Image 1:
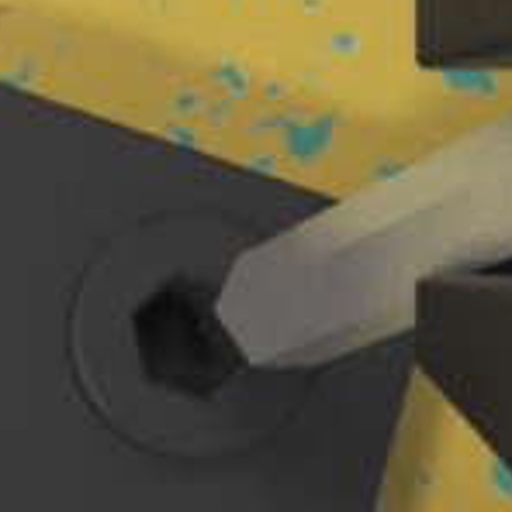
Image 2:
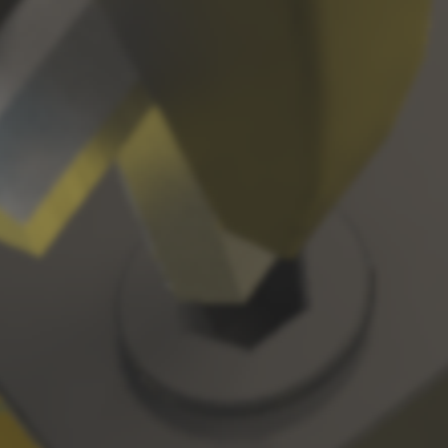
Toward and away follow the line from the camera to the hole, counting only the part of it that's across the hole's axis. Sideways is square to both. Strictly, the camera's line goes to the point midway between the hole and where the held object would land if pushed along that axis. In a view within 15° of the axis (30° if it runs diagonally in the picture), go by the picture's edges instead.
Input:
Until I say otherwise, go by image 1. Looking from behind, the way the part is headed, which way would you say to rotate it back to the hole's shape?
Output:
Clockwise.
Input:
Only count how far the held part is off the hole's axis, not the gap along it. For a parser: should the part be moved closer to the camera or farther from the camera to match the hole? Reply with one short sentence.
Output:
It should be moved closer to the camera.
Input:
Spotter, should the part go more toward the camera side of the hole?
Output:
Yes
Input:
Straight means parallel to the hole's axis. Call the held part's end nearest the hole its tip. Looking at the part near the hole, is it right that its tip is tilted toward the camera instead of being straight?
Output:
Yes
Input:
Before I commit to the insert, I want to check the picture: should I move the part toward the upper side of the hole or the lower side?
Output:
Move it toward the lower side in the picture.
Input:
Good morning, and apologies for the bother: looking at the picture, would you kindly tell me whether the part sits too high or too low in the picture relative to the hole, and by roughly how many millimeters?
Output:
Too high, by 1.0 mm
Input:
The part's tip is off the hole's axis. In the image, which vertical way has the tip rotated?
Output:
Down
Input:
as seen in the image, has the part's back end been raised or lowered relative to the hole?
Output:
it's been raised.
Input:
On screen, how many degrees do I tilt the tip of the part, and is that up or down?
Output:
9°, up
